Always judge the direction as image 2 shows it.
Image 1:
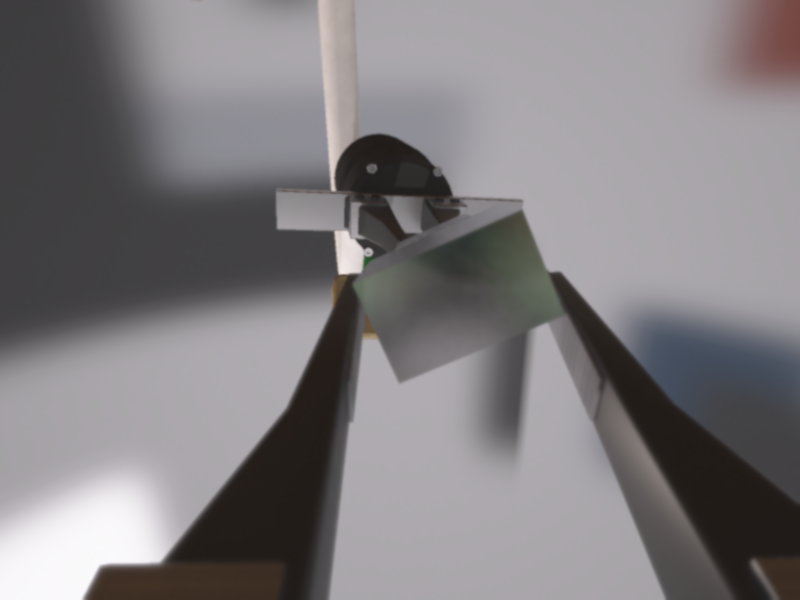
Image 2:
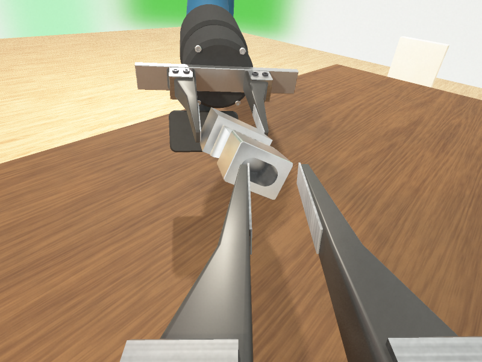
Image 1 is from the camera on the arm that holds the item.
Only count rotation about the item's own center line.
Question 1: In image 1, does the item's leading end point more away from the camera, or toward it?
away

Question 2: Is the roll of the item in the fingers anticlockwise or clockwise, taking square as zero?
clockwise

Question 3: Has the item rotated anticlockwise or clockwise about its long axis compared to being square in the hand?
clockwise
